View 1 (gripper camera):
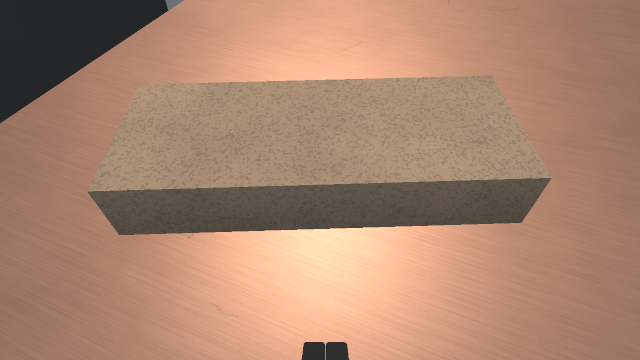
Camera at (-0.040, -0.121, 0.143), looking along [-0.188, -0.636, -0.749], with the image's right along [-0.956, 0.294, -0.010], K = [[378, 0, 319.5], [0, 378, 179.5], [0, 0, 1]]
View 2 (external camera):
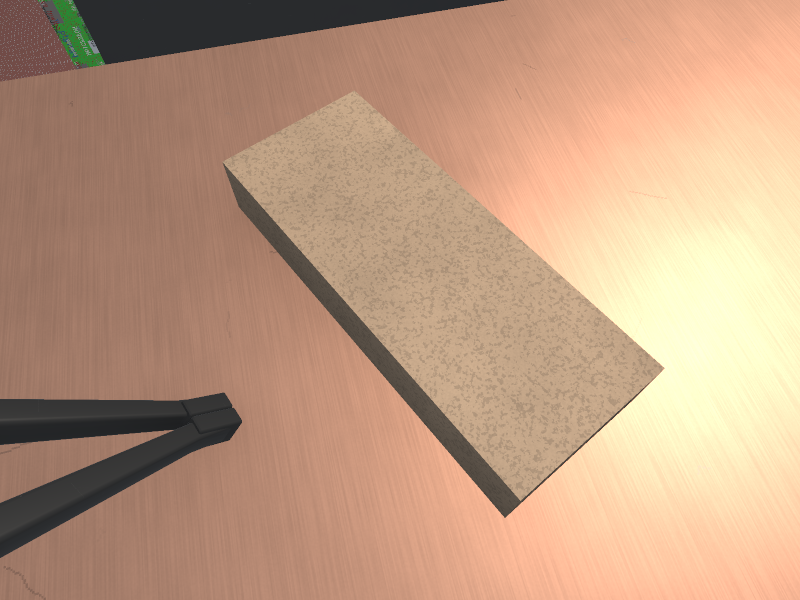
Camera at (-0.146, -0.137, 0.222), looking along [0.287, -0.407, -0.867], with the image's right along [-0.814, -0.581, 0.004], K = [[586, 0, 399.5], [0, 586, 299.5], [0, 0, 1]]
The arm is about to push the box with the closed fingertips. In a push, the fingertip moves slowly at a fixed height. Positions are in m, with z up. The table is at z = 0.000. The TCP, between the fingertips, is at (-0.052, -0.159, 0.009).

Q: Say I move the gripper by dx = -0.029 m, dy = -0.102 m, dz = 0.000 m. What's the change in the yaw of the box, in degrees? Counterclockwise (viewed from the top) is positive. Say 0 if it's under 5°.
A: 0

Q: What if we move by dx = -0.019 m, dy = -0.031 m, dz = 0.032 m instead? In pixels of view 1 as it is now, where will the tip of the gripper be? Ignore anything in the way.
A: (351, 215)

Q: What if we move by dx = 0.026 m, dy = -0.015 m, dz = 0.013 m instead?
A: (233, 325)
